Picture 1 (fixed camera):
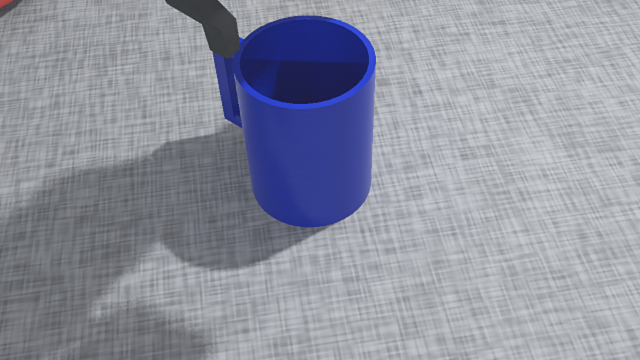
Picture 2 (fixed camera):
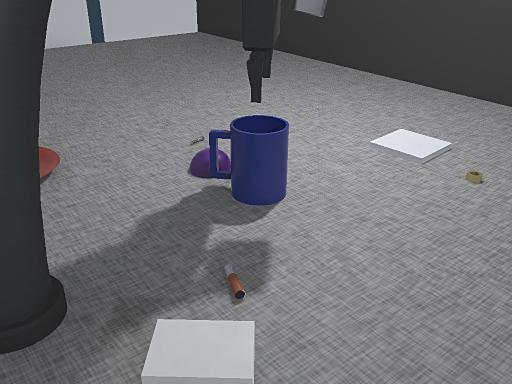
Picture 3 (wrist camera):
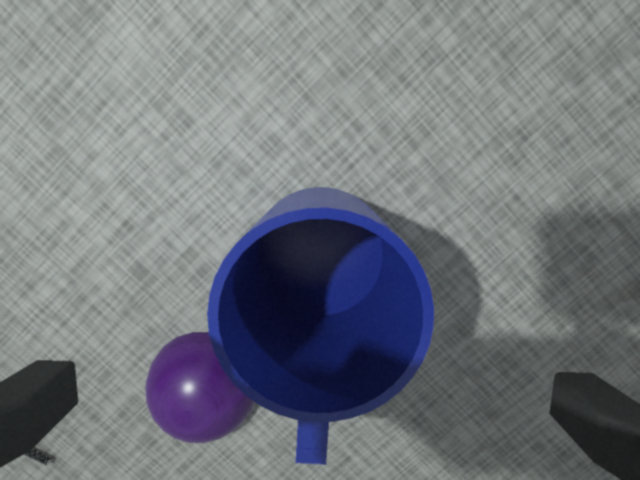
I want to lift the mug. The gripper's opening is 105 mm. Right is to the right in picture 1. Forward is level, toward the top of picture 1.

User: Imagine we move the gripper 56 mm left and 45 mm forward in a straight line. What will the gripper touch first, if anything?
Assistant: Nothing
